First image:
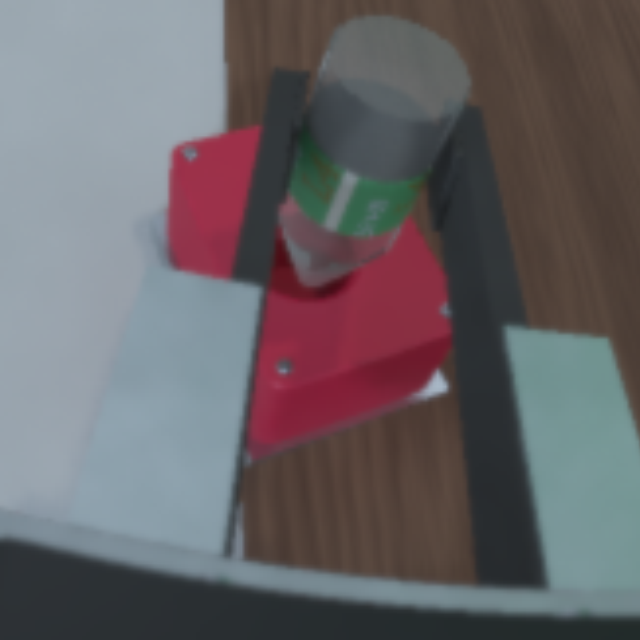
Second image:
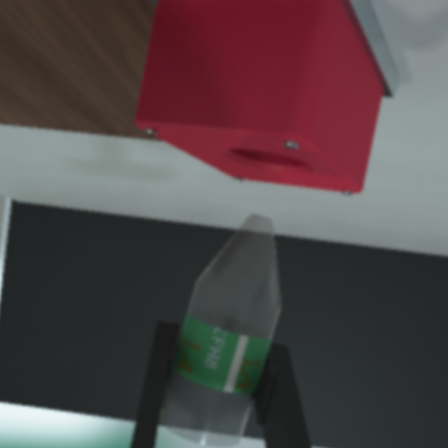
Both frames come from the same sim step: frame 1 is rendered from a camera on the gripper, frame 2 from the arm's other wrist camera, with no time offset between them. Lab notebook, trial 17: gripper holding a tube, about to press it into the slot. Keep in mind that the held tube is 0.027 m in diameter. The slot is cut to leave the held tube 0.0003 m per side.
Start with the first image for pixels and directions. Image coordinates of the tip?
[311, 275]

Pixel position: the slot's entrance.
[304, 251]

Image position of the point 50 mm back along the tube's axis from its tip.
[372, 132]

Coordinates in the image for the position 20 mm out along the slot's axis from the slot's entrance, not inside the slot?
[316, 207]

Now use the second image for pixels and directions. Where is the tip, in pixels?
[261, 217]

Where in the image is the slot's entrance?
[267, 161]

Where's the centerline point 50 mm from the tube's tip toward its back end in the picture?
[215, 372]

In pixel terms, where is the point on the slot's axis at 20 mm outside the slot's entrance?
[255, 220]

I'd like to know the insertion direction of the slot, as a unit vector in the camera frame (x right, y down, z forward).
[0.19, -0.98, -0.05]

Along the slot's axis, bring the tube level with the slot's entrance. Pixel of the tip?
[274, 150]

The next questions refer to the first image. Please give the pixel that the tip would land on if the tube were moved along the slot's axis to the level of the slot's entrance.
[299, 315]

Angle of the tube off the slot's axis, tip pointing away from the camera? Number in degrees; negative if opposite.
-4

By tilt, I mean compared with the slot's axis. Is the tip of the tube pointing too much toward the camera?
Yes

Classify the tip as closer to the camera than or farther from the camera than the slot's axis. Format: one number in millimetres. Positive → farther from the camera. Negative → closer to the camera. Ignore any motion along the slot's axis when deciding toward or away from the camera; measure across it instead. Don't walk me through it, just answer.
-19

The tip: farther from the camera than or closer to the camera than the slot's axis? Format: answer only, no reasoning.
closer

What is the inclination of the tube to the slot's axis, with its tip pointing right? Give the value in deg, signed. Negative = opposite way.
-4

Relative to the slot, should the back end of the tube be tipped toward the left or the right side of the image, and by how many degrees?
Toward the left side, 4 degrees
